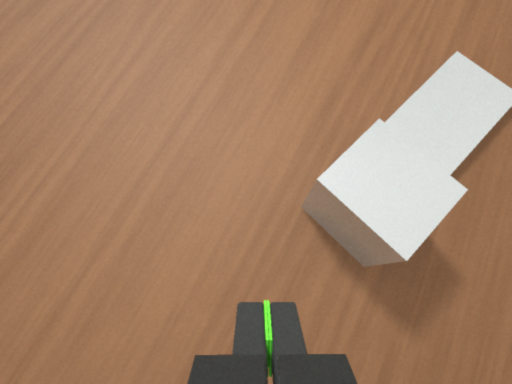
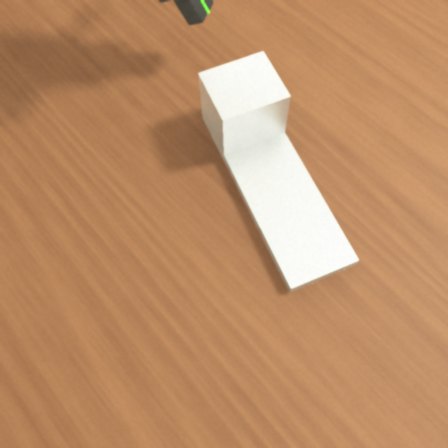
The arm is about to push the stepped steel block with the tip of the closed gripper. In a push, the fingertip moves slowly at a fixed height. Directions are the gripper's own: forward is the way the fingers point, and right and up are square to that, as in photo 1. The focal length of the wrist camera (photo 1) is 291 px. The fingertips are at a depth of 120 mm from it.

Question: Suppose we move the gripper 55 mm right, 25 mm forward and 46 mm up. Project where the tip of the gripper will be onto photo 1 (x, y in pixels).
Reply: (382, 194)

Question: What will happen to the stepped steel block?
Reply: It slides along with almost no turn.
